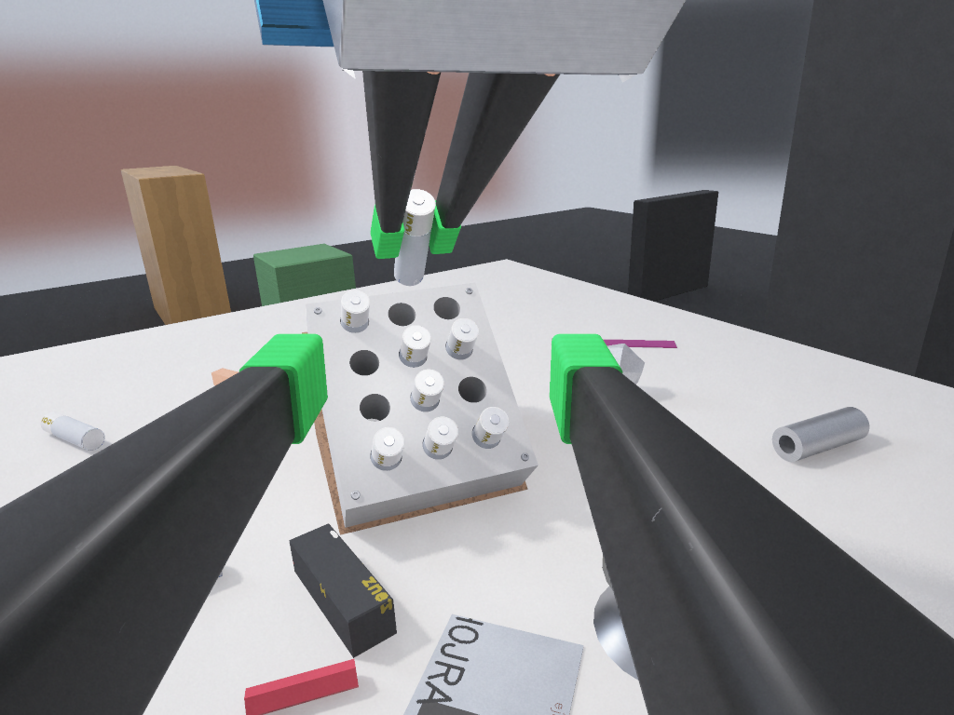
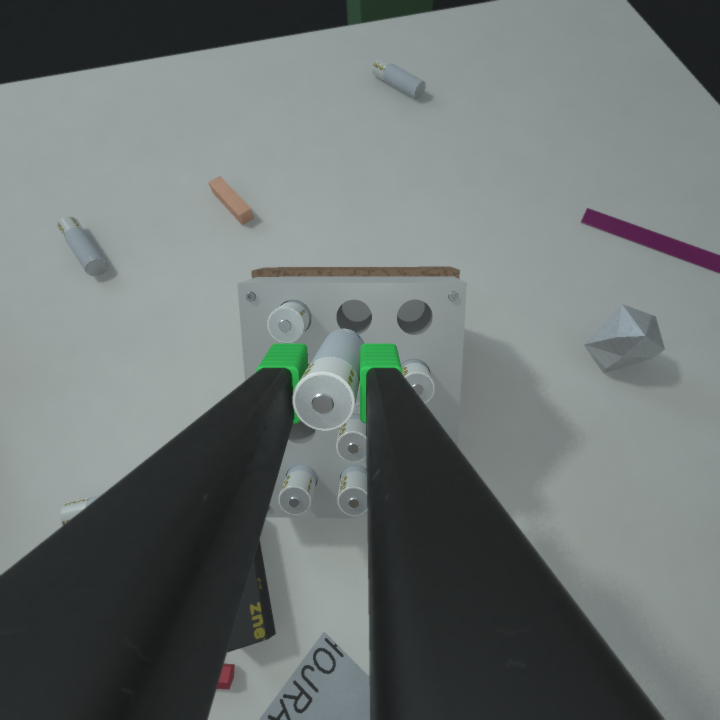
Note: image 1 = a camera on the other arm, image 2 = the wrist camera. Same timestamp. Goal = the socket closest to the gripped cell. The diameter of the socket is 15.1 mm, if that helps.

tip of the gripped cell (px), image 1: (408, 274)
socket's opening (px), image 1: (401, 314)
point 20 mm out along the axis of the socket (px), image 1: (405, 293)
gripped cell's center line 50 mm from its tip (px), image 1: (418, 201)
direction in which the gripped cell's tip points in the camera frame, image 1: [-0.17, 0.48, 0.86]
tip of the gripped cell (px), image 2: (344, 349)
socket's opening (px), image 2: (354, 317)
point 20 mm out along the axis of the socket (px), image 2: (351, 326)
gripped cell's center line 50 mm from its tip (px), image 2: (323, 402)
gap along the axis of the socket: 0.0414 m
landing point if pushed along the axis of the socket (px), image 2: (351, 326)
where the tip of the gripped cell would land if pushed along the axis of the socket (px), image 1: (401, 320)
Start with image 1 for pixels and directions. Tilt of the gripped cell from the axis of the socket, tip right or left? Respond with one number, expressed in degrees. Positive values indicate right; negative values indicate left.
1
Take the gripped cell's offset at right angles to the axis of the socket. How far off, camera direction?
3.9 mm too close to the camera.
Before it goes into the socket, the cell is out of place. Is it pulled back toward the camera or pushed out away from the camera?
Pulled back
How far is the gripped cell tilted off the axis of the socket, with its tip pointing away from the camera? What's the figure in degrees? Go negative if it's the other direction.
0
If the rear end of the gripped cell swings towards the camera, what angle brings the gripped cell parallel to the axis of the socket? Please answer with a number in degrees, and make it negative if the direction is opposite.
0
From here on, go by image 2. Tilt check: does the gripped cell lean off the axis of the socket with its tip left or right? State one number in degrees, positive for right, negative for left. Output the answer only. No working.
1
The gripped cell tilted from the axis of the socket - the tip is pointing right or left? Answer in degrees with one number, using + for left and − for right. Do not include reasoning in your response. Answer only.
-1
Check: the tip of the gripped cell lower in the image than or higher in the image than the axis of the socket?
lower
